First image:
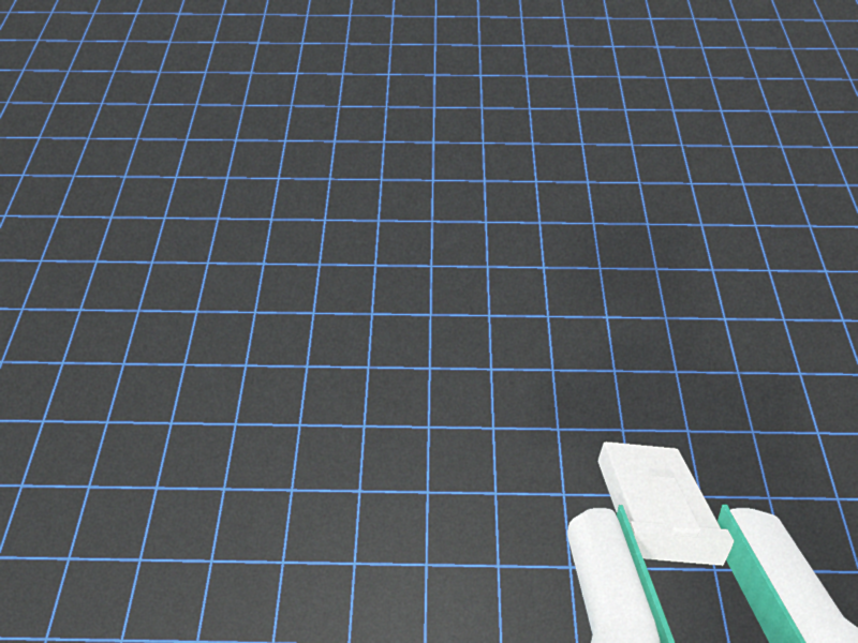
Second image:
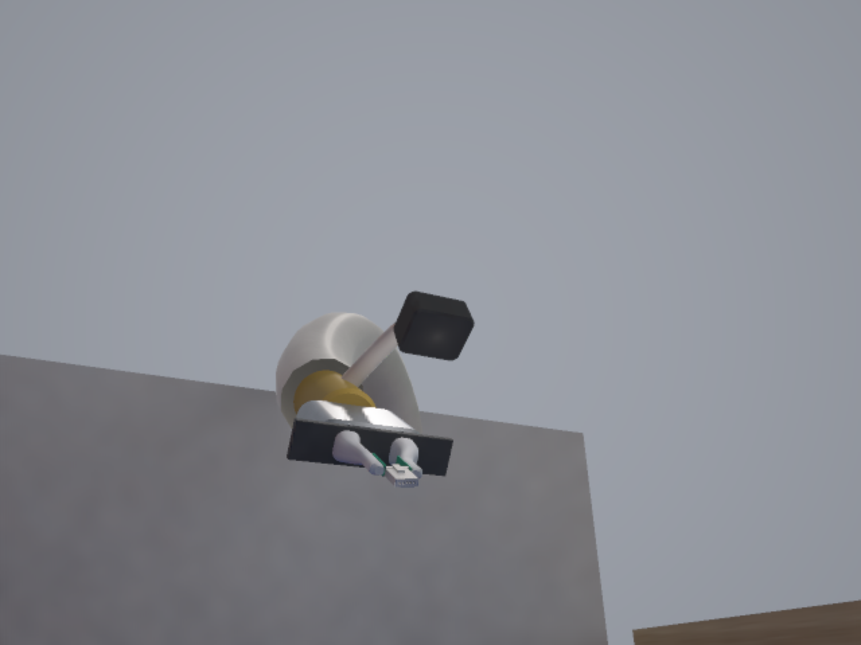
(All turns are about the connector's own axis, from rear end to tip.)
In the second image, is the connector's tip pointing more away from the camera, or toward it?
toward
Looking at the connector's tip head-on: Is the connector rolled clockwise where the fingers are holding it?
no
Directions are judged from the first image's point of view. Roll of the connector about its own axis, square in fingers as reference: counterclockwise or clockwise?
clockwise
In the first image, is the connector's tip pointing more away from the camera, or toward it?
away
